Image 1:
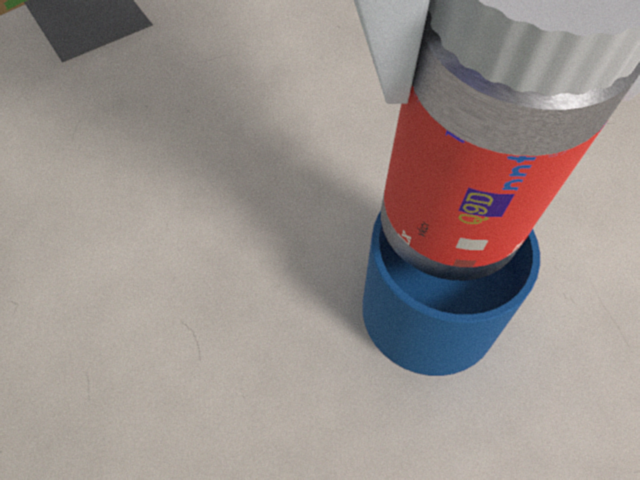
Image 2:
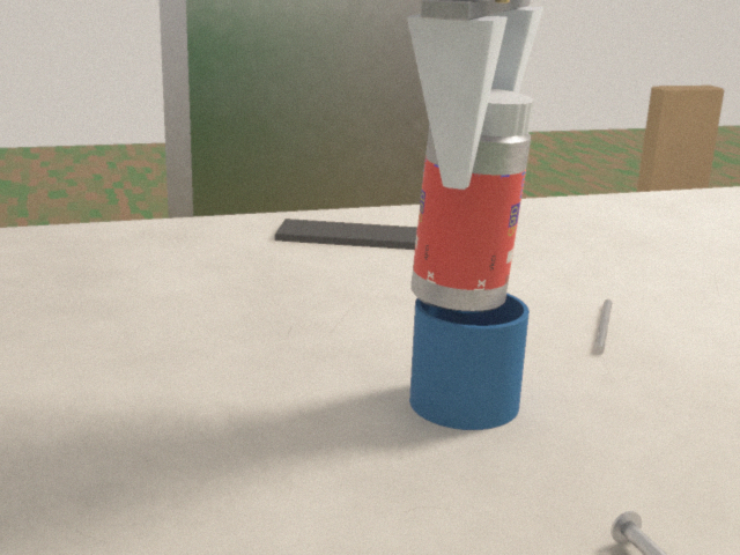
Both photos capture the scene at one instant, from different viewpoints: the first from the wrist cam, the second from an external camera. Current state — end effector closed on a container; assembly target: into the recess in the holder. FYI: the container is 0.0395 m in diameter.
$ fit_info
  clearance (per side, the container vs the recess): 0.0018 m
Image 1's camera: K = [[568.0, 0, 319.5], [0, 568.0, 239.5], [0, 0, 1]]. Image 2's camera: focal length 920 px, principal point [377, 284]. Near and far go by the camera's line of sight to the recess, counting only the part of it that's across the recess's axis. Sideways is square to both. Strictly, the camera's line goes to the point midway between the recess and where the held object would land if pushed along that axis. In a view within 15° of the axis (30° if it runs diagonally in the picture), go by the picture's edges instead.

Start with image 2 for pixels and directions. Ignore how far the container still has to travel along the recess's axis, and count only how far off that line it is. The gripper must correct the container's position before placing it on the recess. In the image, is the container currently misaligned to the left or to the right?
To the left
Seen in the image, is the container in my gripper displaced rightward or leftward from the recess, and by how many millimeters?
Leftward, 6.2 mm
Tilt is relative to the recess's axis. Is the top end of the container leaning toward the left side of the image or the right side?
Right side
